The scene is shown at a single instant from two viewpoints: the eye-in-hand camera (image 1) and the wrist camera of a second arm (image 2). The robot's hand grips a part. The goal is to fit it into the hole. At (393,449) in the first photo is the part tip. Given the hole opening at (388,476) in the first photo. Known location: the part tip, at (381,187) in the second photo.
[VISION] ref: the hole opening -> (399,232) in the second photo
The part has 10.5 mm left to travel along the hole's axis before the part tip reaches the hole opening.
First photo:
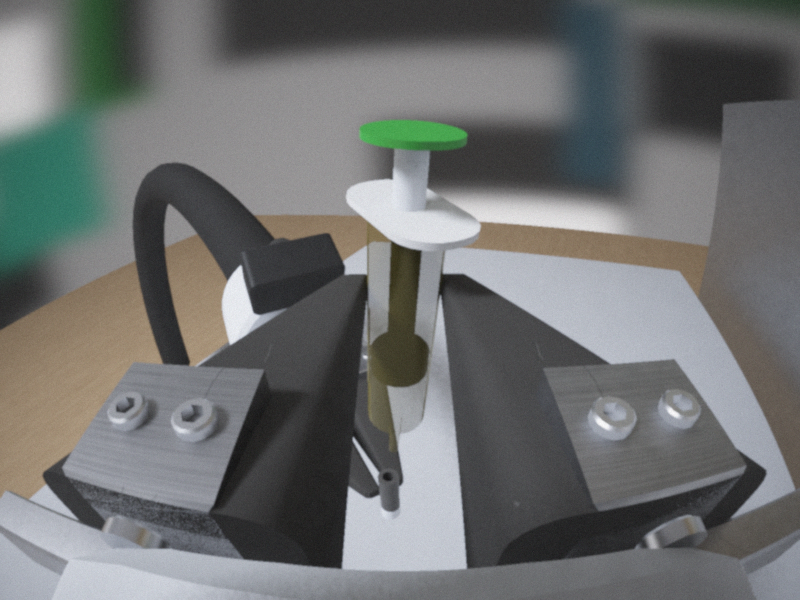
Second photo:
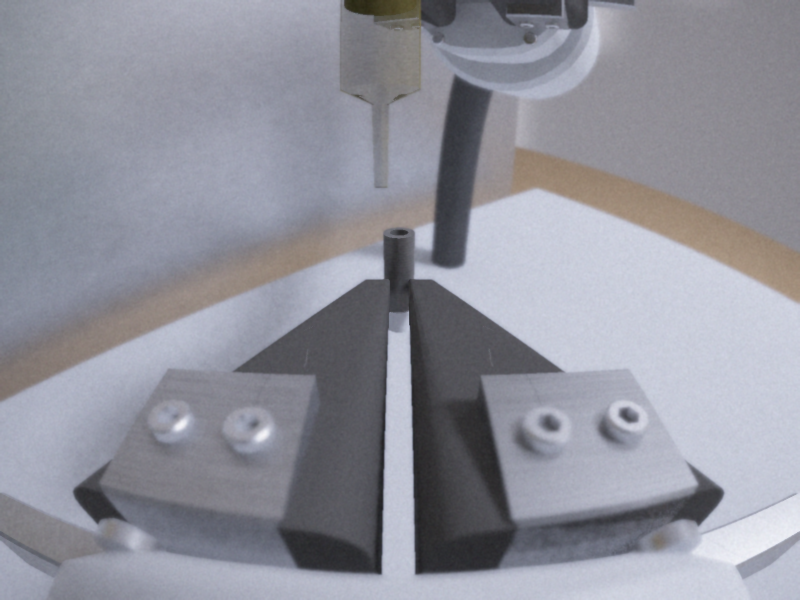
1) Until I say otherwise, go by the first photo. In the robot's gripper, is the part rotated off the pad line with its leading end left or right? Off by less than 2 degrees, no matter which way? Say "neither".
left

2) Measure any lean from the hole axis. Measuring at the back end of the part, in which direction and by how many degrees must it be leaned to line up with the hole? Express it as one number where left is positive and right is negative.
+3°

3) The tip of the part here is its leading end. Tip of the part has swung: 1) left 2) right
1

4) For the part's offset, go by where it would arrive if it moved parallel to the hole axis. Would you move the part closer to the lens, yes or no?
Yes

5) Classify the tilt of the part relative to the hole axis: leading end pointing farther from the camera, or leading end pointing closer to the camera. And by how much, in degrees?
farther, 7 degrees
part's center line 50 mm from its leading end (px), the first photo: (401,332)
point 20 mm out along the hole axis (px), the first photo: (385,438)
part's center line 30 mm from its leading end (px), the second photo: (380,42)
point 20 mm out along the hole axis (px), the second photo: (399,140)
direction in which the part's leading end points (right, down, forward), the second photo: [0.00, 0.93, 0.37]
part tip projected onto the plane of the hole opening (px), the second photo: (382,235)
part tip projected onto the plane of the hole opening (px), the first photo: (394,468)

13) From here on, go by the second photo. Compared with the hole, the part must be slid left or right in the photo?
Right
